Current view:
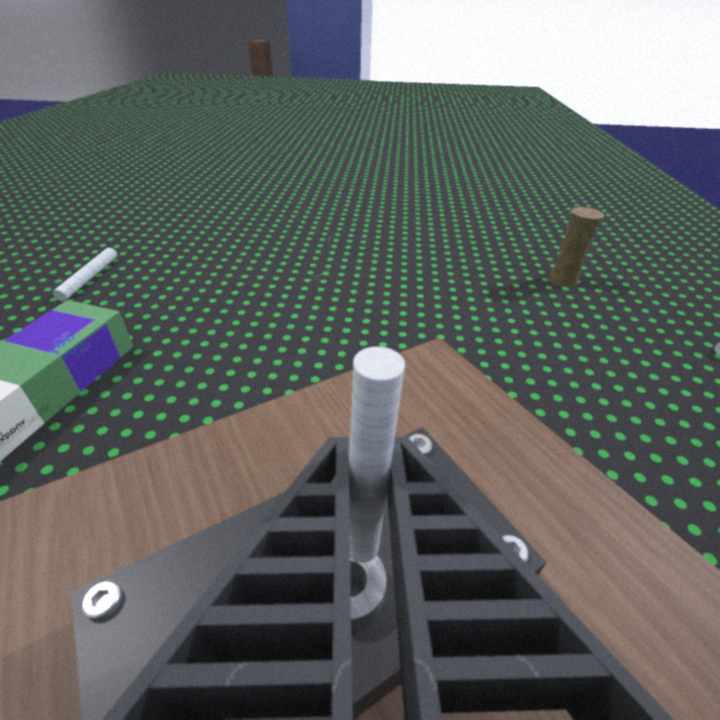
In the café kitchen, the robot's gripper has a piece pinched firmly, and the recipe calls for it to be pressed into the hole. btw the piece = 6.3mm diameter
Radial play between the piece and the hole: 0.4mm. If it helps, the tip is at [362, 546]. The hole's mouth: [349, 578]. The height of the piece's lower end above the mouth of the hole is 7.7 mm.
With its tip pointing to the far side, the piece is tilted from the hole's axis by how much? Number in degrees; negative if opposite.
0
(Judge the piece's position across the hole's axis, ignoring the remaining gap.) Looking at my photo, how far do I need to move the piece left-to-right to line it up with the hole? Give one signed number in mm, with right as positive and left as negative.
-2 mm
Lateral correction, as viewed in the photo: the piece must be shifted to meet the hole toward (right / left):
Left
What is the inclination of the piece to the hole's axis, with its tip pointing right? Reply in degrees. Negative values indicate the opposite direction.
-1
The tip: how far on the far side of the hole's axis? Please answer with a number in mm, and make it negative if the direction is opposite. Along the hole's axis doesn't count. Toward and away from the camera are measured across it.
+3
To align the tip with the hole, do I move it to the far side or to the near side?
near side
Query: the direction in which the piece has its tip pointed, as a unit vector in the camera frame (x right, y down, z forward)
[-0.04, 0.77, 0.64]
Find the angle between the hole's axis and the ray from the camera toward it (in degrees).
23°
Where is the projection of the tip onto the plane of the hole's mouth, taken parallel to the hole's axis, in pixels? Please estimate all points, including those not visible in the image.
[361, 565]
